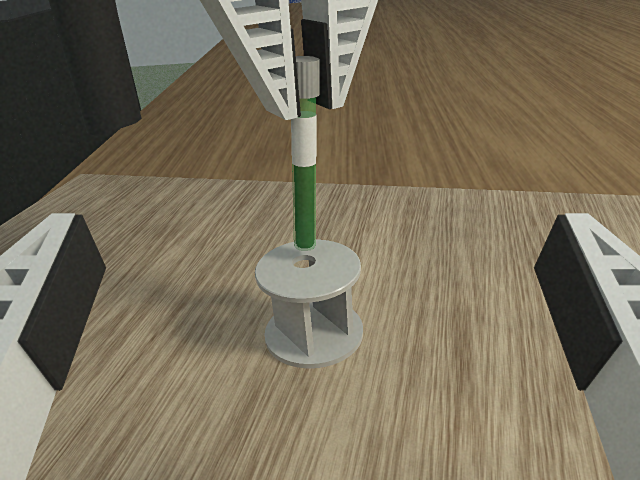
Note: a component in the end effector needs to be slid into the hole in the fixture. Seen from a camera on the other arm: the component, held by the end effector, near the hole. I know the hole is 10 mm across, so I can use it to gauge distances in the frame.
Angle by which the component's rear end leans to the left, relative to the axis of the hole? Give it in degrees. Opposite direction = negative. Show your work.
Bottom at [304, 246]
50 mm back along its center line: [303, 130]
If it were straight, that would be at [293, 131]
The difference has a component of 10.2 px to the right
At about 2.67 px/mm, that's 10.2 / 2.67 = 3.8 mm
Its rear end leans asin(3.8 / 50) = 4° that way, so its bottom points to the left
Final answer: -4
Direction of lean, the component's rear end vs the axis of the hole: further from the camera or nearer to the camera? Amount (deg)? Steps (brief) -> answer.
Bottom at [304, 246]
50 mm back along its center line: [303, 130]
If it were straight, that would be at [293, 131]
The difference has a component of 0.4 px further from the camera
At about 0.86 px/mm, that's 0.4 / 0.86 = 0.5 mm
Its rear end leans asin(0.5 / 50) = 1° that way, so its bottom points nearer to the camera
Final answer: 1° further
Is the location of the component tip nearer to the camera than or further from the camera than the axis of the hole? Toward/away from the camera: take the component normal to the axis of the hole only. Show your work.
Bottom at [304, 246], hole at [303, 261]
Gap along the axis ≈ 4.9 mm
Pushed straight in, it lands at [305, 256]
Its miss has a component of 5.1 px further from the camera
Scale that way ≈ 1.26 px/mm
Offset = 5.1 / 1.26 = 4.0 mm
Final answer: Further
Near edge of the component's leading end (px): [305, 251]
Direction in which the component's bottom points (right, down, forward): [-0.01, 0.87, 0.49]
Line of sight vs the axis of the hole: 58°
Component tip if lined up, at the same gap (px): [302, 251]
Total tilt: 4°
